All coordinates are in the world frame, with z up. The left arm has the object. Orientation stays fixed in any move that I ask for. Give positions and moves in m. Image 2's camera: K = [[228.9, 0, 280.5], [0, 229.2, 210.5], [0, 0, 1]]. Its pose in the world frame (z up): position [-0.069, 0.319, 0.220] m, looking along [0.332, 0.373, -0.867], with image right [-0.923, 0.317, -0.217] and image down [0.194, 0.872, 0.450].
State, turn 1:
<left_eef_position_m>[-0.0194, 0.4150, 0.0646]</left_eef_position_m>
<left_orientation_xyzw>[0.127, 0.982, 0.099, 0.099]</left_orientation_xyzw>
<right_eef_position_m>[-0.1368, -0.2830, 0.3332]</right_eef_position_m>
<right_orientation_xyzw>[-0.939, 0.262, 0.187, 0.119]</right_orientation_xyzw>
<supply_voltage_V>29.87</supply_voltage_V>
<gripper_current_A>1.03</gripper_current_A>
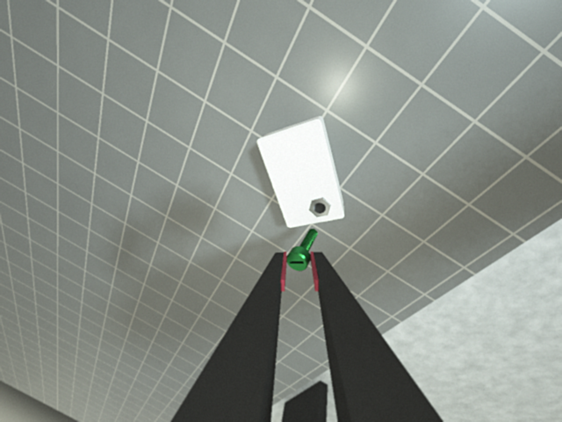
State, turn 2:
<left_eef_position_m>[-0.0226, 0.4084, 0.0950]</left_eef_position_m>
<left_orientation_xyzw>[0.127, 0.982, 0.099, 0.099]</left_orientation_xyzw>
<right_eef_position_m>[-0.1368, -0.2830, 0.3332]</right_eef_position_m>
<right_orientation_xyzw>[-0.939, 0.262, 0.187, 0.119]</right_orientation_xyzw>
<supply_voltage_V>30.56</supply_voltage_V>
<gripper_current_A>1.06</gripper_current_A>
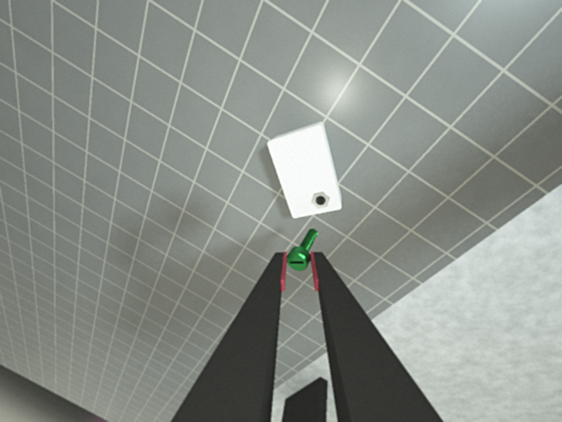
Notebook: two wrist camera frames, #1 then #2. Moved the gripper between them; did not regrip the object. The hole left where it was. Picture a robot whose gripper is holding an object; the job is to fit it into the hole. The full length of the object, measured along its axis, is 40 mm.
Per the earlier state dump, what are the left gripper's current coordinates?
[-0.0226, 0.4084, 0.0950]
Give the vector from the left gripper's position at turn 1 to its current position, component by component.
[-0.0032, -0.0066, 0.0304]
